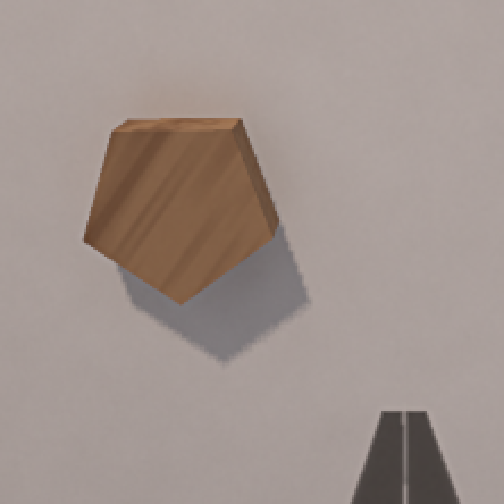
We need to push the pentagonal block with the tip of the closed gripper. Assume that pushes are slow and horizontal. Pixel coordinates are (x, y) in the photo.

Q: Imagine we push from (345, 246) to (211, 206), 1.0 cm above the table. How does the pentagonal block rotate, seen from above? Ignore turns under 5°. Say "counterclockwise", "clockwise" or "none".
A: none
